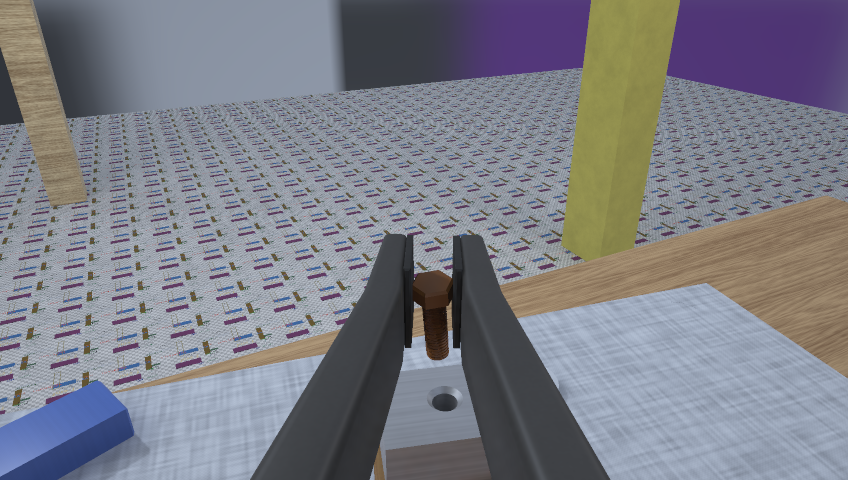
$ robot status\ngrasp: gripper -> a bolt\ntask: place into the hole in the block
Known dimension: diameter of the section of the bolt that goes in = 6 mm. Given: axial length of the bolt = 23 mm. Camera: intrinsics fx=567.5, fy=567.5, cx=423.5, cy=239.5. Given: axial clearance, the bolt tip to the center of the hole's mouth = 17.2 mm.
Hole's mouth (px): (444, 398)
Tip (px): (437, 352)
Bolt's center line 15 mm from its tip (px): (434, 308)
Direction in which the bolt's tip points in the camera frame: [0.07, 0.83, 0.55]
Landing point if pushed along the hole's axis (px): (436, 404)
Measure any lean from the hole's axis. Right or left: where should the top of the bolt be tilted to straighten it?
right
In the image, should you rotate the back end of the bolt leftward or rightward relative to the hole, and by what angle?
Rightward, 4°
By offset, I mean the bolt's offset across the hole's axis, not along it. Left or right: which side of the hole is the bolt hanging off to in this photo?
left
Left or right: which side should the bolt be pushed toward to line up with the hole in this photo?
right
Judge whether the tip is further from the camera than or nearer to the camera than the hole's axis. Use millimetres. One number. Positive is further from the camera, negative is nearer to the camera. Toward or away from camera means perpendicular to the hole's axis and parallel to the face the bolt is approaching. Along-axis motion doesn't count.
-2.4
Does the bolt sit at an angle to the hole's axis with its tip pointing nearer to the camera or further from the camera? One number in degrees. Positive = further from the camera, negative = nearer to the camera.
7
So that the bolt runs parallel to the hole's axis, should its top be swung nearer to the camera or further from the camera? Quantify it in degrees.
Further, 7°
